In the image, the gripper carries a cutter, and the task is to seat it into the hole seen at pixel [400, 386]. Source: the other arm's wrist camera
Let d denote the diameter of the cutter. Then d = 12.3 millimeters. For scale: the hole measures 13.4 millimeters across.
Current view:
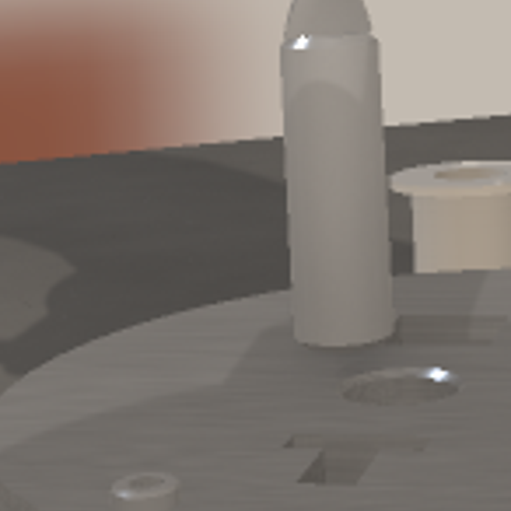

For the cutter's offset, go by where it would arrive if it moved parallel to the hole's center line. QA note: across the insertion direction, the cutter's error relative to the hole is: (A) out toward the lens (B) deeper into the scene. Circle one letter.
B
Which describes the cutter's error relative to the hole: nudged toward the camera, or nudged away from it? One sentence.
It's nudged away from the camera.
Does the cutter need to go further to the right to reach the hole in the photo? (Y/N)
Y
